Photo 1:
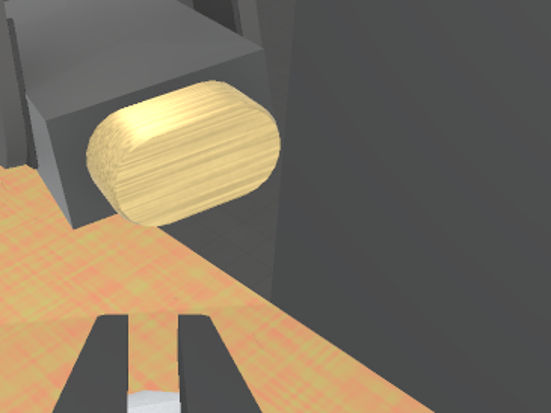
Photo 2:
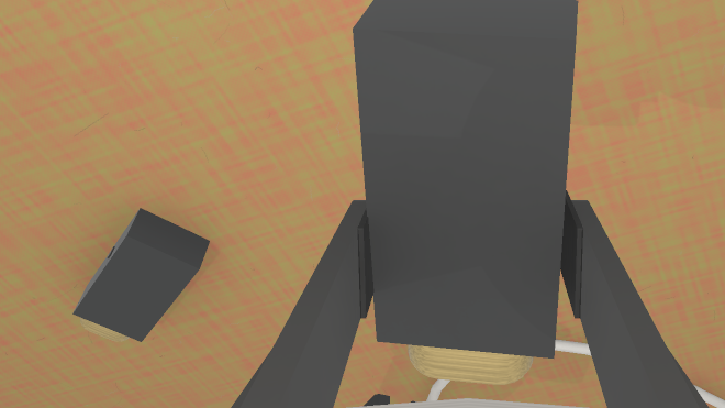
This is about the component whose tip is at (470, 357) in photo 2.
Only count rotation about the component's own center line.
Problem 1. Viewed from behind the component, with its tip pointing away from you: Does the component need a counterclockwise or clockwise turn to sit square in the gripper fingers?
counterclockwise
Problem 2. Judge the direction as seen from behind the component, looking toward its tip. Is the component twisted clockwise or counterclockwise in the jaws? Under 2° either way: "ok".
clockwise
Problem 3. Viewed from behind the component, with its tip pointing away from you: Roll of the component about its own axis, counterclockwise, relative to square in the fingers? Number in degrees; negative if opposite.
-8
